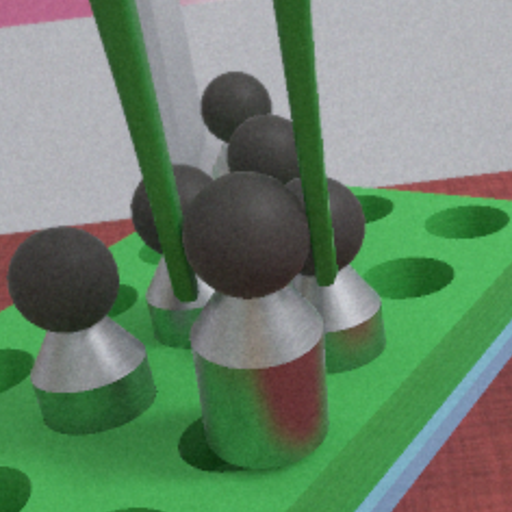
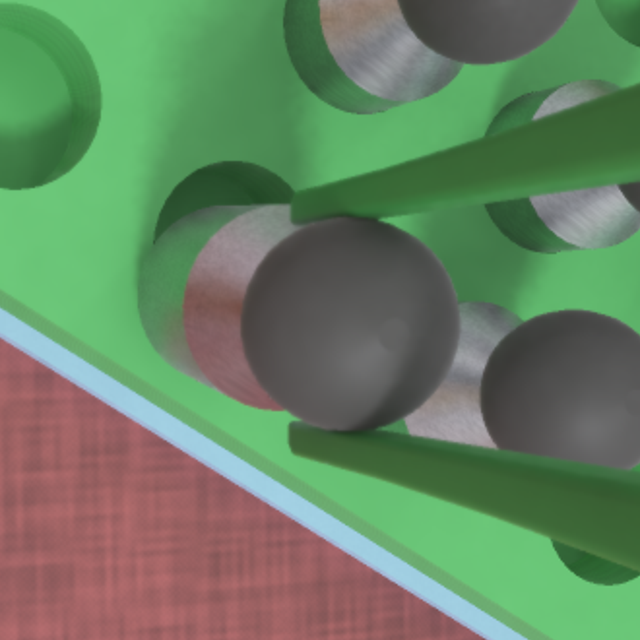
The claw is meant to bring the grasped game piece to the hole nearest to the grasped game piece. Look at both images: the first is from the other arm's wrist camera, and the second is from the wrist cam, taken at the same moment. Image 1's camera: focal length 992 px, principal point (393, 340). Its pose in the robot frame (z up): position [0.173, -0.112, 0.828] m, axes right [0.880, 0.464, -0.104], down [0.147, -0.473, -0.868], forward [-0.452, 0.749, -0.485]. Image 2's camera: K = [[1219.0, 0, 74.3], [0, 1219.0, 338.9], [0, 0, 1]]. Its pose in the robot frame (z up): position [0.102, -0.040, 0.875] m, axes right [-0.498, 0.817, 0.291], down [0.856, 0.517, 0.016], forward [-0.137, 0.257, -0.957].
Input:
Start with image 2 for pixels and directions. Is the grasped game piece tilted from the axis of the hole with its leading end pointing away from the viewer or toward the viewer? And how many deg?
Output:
7° away
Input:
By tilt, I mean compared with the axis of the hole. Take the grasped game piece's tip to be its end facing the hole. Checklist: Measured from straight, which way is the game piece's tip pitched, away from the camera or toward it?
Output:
The tip is pitched 7° away from the camera.
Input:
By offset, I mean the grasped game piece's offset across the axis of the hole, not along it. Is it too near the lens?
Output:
Yes
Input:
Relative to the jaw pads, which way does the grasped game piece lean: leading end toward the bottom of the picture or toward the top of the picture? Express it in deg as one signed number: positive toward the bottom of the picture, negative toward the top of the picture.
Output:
-5
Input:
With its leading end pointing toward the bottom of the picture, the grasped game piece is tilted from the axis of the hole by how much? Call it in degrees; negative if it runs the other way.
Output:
-4
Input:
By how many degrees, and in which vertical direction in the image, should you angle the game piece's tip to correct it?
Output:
4° down
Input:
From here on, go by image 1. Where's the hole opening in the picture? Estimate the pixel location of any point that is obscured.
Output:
(238, 435)
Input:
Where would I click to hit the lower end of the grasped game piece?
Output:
(267, 428)
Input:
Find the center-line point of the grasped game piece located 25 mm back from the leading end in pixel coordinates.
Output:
(256, 325)
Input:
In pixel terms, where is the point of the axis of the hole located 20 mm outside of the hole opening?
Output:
(220, 350)
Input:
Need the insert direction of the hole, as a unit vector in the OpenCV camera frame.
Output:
[0.10, 0.87, 0.48]
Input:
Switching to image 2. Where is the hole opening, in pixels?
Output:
(235, 248)
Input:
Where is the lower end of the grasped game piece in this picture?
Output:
(223, 294)
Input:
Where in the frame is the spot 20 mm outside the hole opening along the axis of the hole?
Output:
(302, 240)
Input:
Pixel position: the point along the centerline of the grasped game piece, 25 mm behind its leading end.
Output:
(285, 309)
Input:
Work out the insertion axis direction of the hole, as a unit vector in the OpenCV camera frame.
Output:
[-0.29, -0.02, 0.96]
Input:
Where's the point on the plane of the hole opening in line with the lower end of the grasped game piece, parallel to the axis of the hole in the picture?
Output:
(214, 295)
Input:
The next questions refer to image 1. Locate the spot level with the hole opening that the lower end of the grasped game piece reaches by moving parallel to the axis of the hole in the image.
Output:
(270, 440)
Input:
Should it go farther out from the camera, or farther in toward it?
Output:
Farther out from the camera, 4 mm.
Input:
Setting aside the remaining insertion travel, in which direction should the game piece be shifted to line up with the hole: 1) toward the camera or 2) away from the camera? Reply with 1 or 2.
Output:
2
